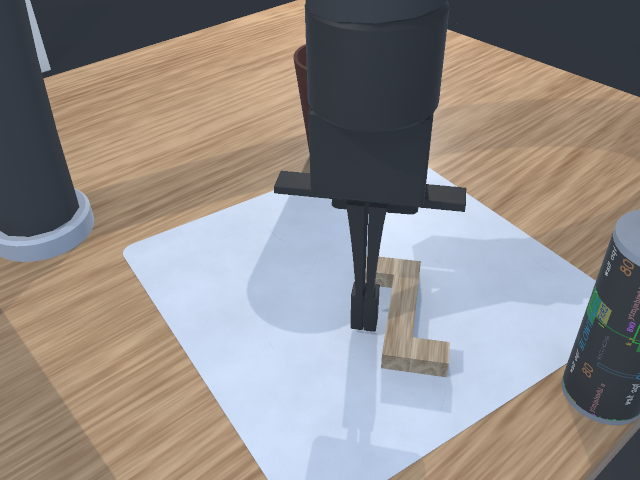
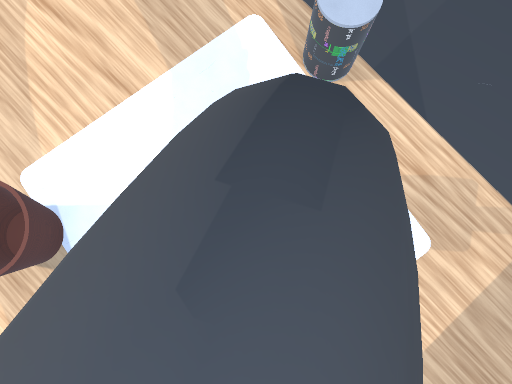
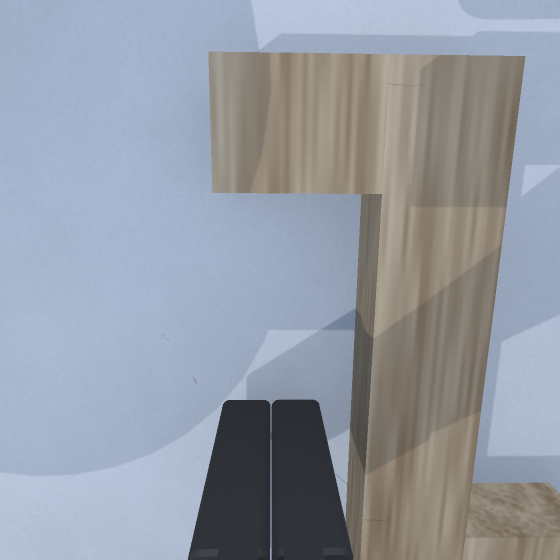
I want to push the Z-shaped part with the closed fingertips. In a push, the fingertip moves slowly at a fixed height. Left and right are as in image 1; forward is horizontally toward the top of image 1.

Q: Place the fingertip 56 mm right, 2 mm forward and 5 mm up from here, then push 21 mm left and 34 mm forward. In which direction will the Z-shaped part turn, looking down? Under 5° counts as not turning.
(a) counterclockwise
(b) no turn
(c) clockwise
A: a
